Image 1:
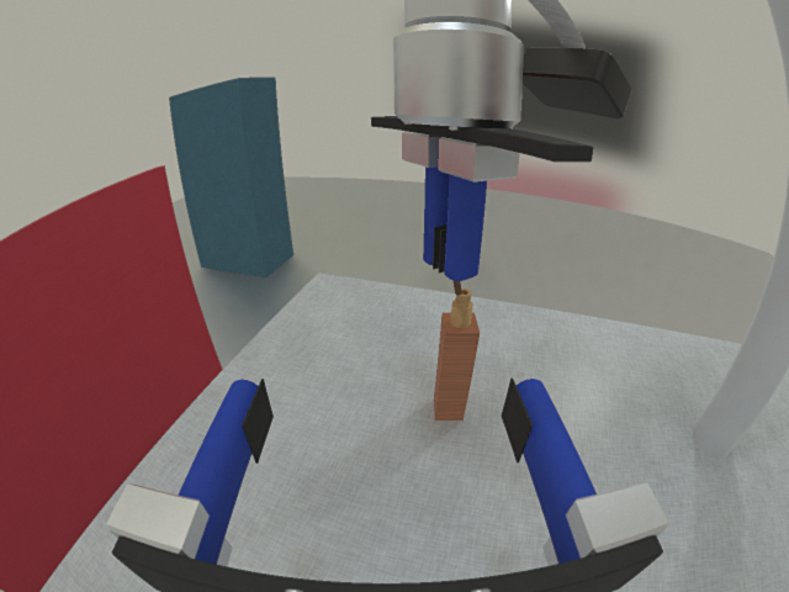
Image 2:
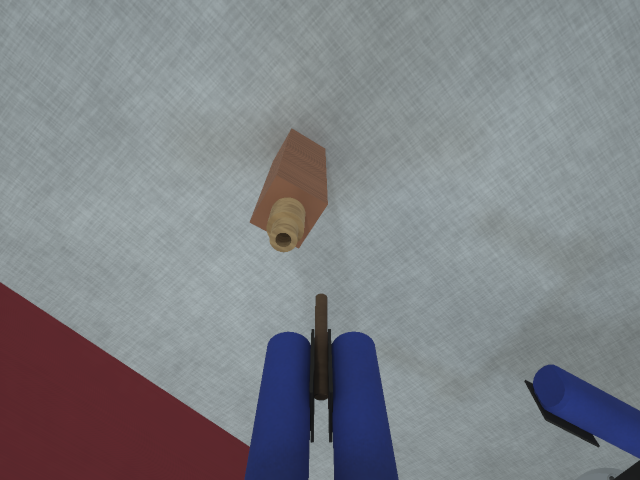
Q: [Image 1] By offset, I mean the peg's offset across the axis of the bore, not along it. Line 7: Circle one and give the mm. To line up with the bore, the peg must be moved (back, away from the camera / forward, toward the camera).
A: Back, away from the camera, 20.4 mm

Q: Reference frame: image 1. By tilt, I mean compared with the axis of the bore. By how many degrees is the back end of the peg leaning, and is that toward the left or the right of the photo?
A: 12°, toward the left.

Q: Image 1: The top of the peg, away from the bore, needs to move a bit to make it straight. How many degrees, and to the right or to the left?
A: 12° to the right

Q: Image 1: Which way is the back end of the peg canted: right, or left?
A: It's canted left.

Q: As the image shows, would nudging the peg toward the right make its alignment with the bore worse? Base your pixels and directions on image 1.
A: No

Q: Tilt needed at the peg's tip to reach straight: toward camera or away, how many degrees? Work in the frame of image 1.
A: Toward, 11°

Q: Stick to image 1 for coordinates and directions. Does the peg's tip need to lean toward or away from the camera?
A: It needs to lean toward the camera.

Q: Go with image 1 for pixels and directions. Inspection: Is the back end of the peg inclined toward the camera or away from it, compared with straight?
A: The back end is inclined 11° toward the camera.
